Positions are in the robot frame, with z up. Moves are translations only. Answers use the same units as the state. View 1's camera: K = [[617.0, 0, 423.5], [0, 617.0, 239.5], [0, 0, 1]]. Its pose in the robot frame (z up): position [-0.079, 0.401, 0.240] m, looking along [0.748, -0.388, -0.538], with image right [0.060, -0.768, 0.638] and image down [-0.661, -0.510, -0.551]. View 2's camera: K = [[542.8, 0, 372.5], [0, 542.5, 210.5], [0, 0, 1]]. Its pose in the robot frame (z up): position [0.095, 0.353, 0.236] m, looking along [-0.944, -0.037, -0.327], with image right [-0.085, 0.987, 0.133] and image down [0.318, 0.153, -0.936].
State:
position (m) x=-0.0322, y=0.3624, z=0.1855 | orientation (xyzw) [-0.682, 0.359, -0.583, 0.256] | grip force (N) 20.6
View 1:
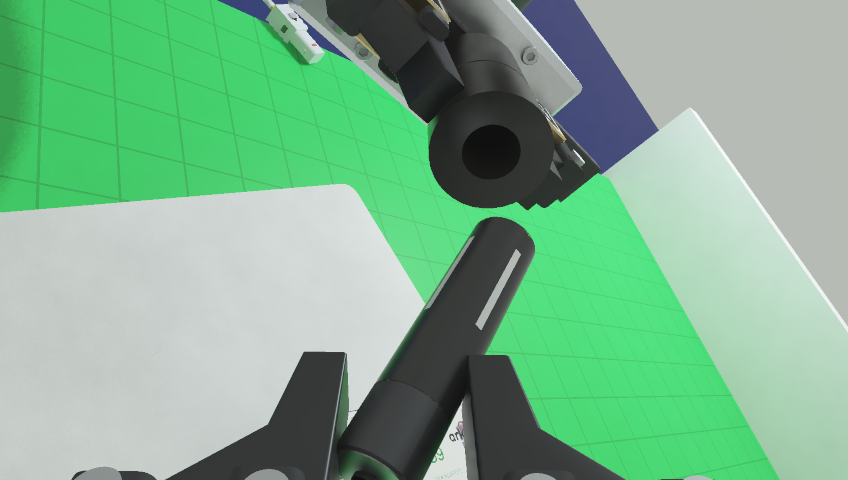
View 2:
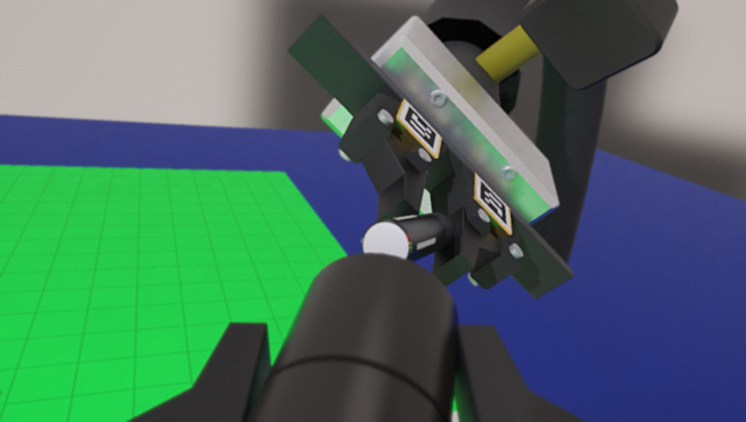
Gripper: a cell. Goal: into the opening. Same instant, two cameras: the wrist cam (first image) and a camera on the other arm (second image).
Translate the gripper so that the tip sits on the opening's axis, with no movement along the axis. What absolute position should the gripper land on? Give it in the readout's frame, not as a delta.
x=-0.0313, y=0.3651, z=0.1892

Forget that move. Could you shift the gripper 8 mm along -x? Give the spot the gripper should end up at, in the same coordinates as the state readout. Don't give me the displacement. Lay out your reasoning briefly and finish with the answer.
Now at x=-0.0322, y=0.3624, z=0.1855
Move by x=-0.0080, y=0.0000, z=0.0000
x: -0.0322 - 0.0080 = -0.0402
y: 0.3624 + 0.0000 = 0.3624
z: 0.1855 + 0.0000 = 0.1855
Answer: x=-0.0402, y=0.3624, z=0.1855
